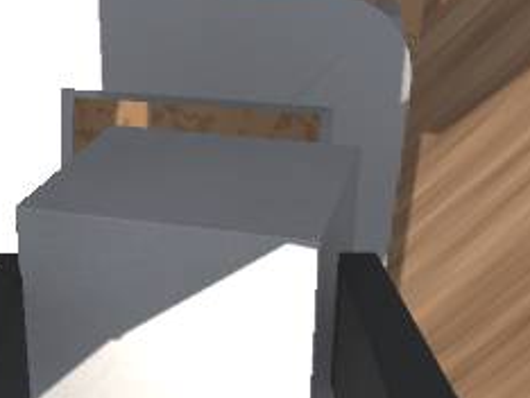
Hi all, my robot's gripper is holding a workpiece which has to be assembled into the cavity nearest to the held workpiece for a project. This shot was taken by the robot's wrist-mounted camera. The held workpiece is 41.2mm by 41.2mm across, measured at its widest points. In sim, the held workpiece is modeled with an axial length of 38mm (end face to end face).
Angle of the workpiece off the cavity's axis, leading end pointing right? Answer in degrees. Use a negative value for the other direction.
11
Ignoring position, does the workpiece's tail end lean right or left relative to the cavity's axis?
Left
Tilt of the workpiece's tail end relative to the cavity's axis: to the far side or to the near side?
Far side
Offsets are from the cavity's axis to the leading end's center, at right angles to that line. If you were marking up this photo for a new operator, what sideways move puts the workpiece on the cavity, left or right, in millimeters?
Left, 8.0 mm
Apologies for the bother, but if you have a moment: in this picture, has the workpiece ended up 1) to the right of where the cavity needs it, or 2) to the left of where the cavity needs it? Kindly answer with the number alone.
1
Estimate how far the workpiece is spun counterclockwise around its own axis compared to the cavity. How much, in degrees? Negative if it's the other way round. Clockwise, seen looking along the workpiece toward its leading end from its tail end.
3
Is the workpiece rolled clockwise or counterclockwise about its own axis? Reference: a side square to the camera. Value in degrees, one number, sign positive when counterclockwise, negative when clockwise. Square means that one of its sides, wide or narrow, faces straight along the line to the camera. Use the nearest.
27
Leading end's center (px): (230, 250)
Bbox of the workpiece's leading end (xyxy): [111, 124, 360, 373]
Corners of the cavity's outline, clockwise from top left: (70, 99), (321, 118), (298, 341), (69, 320)
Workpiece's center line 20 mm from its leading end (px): (198, 303)
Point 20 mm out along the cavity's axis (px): (177, 271)
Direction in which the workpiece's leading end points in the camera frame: [0.29, -0.38, 0.88]
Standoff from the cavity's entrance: 10.6 mm
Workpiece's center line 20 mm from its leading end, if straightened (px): (222, 303)
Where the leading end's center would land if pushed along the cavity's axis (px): (233, 227)
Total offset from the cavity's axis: 8.1 mm
